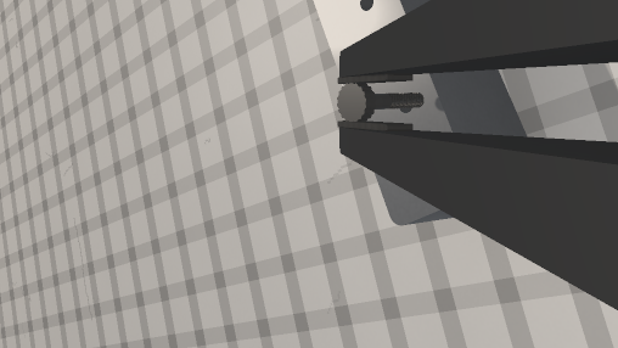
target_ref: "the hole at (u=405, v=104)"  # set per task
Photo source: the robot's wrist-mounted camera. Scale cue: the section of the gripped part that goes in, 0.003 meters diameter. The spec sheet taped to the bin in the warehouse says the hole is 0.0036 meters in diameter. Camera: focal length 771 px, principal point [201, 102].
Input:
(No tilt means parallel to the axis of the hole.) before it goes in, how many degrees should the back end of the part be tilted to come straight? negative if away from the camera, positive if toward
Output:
+2°
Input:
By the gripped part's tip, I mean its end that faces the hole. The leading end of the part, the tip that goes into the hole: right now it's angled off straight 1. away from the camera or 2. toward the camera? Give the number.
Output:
2
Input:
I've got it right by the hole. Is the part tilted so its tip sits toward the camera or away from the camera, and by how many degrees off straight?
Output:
Tip toward the camera, 2°
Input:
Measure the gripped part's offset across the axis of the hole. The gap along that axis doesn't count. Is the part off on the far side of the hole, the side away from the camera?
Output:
No
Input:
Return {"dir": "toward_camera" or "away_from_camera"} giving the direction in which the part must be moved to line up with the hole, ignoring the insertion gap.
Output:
{"dir": "away_from_camera"}
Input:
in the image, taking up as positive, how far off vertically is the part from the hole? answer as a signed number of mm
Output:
+0.8 mm
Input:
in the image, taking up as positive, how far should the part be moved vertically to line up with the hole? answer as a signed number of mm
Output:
-0.8 mm
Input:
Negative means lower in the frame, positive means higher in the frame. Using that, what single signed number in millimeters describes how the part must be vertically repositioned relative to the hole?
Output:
-0.8 mm
